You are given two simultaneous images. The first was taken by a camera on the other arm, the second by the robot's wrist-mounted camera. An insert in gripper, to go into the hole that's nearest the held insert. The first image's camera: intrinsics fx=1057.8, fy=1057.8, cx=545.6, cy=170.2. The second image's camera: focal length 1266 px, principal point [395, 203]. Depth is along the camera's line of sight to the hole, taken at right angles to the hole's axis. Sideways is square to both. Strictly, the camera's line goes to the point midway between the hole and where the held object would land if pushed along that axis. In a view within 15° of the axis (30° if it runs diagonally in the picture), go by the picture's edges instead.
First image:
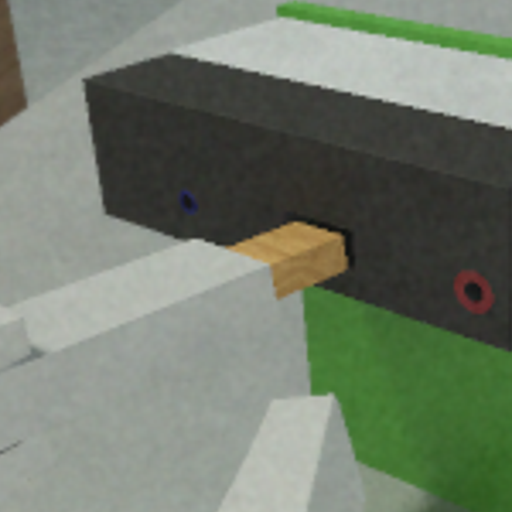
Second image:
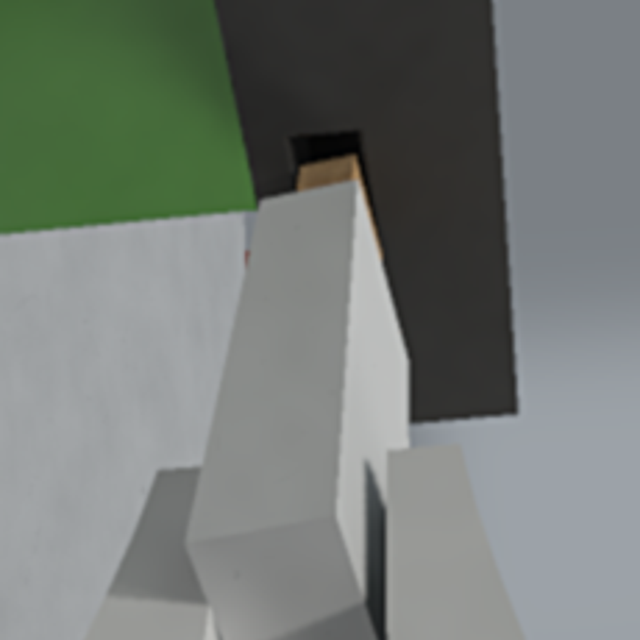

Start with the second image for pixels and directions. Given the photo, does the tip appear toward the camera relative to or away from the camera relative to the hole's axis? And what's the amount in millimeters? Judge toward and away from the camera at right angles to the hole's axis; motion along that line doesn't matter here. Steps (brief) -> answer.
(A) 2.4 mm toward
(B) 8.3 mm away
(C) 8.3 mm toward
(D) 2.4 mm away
The second image: tip at [342, 210], hole at [332, 189]
The first image: tip at [322, 244], hole at [318, 243]
Let g be the gap along the axis, d the offset away from the second image's camera, and s the offset to the right in the second image
s ≈ 1.5 mm
In the second image it looks 2.9 mm out along the axis: 0.58 g + 0.81 d - 0.01 s = 2.9
In the first image it looks -0.5 mm out along the axis: 0.76 g - 0.47 d - 0.45 s = -0.5
Solving: g = 1.7 mm, d = 2.4 mm
Final answer: D
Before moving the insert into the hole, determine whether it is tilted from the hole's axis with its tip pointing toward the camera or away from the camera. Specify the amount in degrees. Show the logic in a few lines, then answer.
Tip at [342, 210]
50 mm back along its center line: [324, 414]
If it were straight, that would be at [337, 480]
The difference has a component of 58.8 px toward the camera
At about 6.37 px/mm, that's 58.8 / 6.37 = 9.2 mm
Its tail end leans asin(9.2 / 50) = 11° that way, so its tip points away from the camera
Final answer: 11 deg away
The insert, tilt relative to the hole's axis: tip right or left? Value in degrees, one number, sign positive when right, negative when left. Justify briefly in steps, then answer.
Tip at [342, 210]
50 mm back along its center line: [324, 414]
If it were straight, that would be at [337, 480]
The difference has a component of 13.9 px left
At about 9.21 px/mm, that's 13.9 / 9.21 = 1.5 mm
Its tail end leans asin(1.5 / 50) = 2° that way, so its tip points right
Final answer: 2
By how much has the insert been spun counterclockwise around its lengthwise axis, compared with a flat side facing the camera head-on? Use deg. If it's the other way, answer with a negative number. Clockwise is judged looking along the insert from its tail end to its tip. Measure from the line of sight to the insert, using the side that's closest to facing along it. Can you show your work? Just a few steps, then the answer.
Across its tip, its midline runs from [317, 215] to [366, 205]
Square to the camera, that would run from [317, 208] to [367, 212]
So it's rolled about 19° counterclockwise
Final answer: 19
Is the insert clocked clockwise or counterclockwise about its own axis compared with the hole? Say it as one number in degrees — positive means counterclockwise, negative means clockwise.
7
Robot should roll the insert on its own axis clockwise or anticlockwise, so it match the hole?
clockwise
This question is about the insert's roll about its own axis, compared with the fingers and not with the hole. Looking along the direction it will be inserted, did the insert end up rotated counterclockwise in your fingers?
Yes
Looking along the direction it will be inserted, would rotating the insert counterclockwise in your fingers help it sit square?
No
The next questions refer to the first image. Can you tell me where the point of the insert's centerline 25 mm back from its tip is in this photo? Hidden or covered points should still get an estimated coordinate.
[219, 286]
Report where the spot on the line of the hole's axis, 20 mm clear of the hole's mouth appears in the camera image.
[250, 281]
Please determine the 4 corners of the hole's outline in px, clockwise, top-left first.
[284, 212], [350, 232], [353, 274], [288, 253]
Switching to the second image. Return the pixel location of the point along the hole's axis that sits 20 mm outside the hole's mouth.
[329, 279]
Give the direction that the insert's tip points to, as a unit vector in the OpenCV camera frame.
[0.00, -0.43, 0.90]
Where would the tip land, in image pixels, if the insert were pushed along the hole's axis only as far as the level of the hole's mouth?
[342, 203]
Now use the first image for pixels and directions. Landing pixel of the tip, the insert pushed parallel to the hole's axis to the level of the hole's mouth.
[327, 241]
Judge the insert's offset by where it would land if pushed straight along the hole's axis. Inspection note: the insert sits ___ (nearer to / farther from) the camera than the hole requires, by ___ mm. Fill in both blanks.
Nearer to, 2.7 mm
